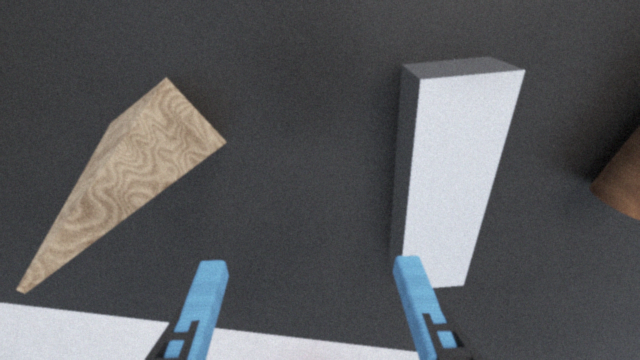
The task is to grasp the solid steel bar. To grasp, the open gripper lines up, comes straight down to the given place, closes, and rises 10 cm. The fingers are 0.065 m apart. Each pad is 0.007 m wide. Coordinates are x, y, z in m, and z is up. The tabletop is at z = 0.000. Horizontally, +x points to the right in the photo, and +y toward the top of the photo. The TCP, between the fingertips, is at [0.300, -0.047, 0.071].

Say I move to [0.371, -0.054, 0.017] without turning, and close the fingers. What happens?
It's held firmly, and lifts cleanly.

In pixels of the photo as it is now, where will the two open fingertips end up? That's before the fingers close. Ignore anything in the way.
[379, 196] and [492, 194]
